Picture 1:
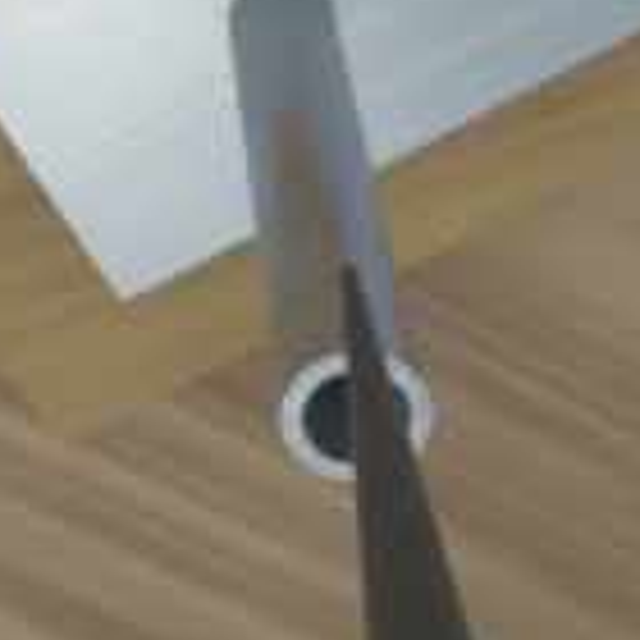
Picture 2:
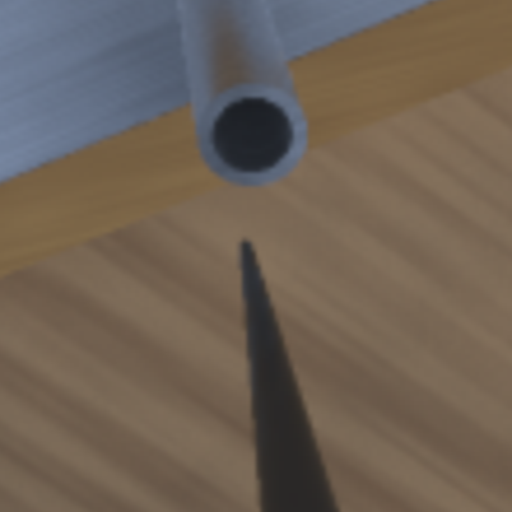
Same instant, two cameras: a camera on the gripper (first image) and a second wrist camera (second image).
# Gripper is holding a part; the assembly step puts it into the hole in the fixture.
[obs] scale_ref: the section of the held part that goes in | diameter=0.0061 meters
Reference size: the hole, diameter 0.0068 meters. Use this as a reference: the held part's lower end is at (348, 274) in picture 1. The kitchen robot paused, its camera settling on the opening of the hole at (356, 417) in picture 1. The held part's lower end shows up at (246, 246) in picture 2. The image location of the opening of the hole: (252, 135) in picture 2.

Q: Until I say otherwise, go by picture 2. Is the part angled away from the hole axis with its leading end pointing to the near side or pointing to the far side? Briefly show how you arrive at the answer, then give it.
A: If it were straight, the part would be seen about 26° from end-on
It's seen about 28° from end-on
Its rear end leans 28 - 26 = 2° to the far side, so its leading end points to the near side
Final answer: Near side
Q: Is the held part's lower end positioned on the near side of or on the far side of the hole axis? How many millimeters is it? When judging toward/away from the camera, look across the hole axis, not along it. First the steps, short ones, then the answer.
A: Picture 2: leading end at (246, 246), hole at (252, 135)
Picture 1: leading end at (348, 274), hole at (356, 417)
Let g be the gap along the axis, d the offset away from picture 2's camera, and s the offset to the right in picture 2
s ≈ -2.5 mm
In picture 2 it looks 9.2 mm out along the axis: 0.37 g + 0.93 d + 0.02 s = 9.2
In picture 1 it looks -8.3 mm out along the axis: 0.56 g - 0.82 d + 0.11 s = -8.3
Solving: g = 0.1 mm, d = 9.9 mm
Final answer: 9.9 mm to the far side
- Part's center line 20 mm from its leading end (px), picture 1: (384, 460)
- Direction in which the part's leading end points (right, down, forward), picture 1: [0.03, -0.29, 0.96]
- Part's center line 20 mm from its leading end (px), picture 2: (271, 372)
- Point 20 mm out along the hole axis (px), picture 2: (276, 236)
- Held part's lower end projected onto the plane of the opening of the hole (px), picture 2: (245, 245)
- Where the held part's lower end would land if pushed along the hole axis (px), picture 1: (348, 273)
